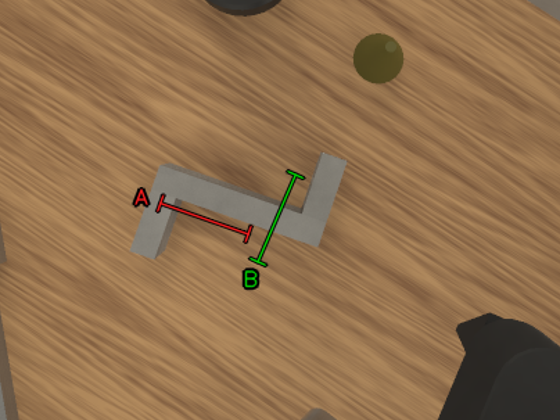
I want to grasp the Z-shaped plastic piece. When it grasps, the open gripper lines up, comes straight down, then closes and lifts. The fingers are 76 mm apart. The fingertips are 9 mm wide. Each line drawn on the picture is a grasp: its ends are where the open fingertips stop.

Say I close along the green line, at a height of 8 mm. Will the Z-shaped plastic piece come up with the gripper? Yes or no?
Yes
